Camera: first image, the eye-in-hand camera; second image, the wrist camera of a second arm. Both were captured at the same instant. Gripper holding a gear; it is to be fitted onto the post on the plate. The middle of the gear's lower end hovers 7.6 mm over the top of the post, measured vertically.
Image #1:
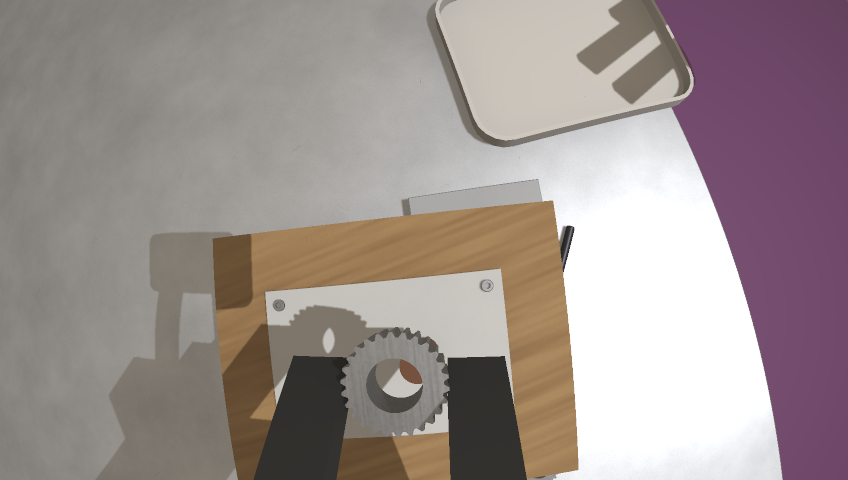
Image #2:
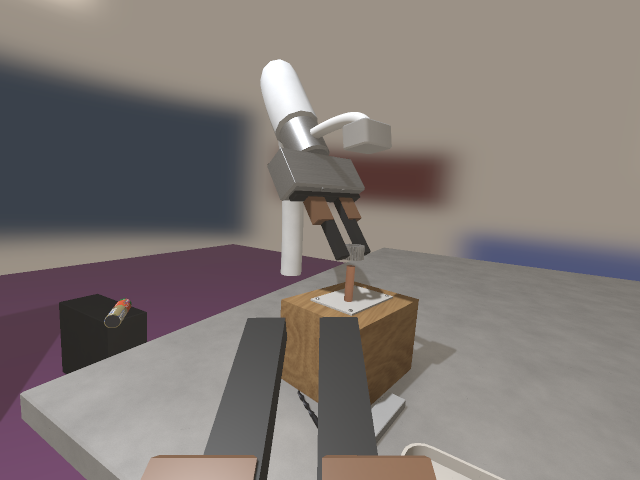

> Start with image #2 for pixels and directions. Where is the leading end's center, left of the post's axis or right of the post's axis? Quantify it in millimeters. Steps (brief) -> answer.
Leading end at [353, 258], post at [350, 266]
Gap along the axis ≈ 7.6 mm
Pushed straight on, it lands at [352, 265]
Its miss has a component of 1.6 px right
Scale that way ≈ 0.91 px/mm
Offset = 1.6 / 0.91 = 1.8 mm
Final answer: 1.8 mm right
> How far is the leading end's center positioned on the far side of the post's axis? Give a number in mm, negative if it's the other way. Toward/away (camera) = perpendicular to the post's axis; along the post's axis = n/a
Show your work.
Leading end at [353, 258], post at [350, 266]
Gap along the axis ≈ 7.6 mm
Pushed straight on, it lands at [352, 265]
Its miss has a component of 0.6 px farther from the camera
Scale that way ≈ 0.19 px/mm
Offset = 0.6 / 0.19 = 3.2 mm
Final answer: 3.2
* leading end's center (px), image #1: [400, 373]
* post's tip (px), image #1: [417, 366]
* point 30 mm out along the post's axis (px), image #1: [407, 387]
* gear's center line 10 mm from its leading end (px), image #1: [396, 381]
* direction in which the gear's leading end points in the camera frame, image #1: [0.03, 0.12, 0.99]
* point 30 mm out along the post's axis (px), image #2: [353, 239]
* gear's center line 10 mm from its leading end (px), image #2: [353, 249]
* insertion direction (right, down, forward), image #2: [-0.07, 0.99, 0.13]
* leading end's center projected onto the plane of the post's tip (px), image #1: [403, 369]
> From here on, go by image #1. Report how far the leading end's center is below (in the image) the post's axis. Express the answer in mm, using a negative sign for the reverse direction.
0.8
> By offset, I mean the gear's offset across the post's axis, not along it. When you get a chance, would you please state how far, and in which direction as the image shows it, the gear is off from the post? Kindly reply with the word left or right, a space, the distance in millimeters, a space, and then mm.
left 3.7 mm
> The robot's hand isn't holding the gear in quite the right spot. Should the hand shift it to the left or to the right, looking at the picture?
It should shift it to the right.
